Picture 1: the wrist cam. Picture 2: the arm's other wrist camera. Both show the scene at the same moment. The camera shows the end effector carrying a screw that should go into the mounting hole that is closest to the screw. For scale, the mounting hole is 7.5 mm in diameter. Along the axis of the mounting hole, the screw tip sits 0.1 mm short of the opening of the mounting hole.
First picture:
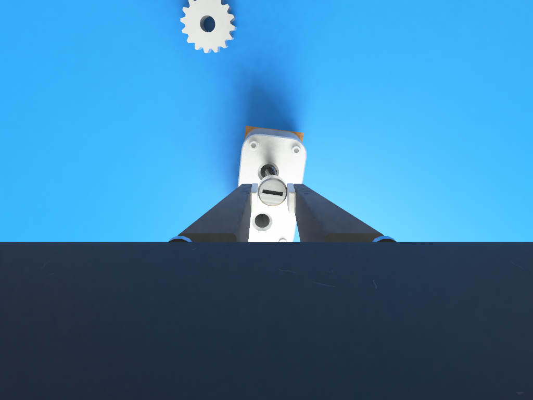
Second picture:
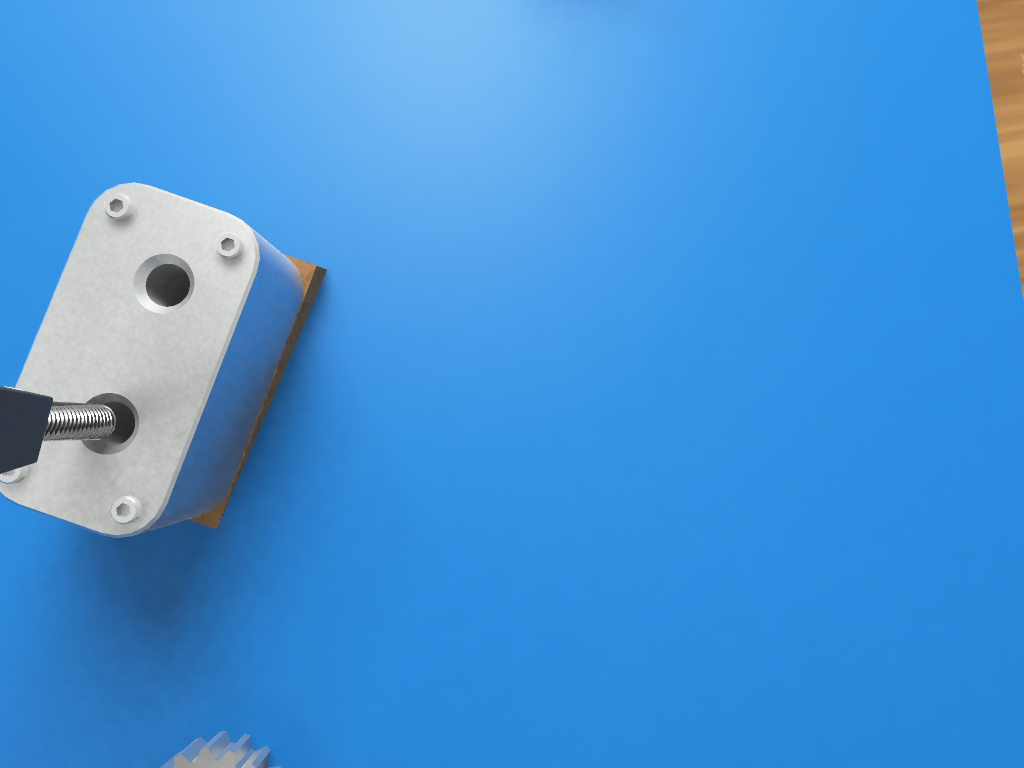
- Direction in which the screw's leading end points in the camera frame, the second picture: [-0.03, 0.08, 1.00]
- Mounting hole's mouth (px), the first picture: (268, 172)
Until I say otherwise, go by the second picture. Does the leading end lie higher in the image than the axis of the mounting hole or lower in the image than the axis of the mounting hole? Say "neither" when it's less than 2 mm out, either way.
neither
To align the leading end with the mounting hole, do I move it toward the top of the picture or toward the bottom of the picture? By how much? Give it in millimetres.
Down, 0.3 mm
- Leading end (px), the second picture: (99, 421)
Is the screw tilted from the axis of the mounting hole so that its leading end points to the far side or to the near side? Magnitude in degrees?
0°
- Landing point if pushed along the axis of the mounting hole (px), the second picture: (100, 421)
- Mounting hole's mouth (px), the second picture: (107, 423)
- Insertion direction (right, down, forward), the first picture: [0.00, -0.28, 0.96]
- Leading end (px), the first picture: (271, 172)
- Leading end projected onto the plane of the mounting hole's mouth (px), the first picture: (271, 172)
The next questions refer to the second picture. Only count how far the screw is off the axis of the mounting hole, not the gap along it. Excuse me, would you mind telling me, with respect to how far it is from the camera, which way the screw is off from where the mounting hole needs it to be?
Too far from the camera
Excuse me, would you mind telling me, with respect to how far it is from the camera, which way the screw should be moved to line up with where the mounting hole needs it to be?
Nearer the camera
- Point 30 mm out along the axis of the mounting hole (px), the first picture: (268, 189)
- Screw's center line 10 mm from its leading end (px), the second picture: (61, 421)
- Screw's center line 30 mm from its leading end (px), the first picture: (272, 189)
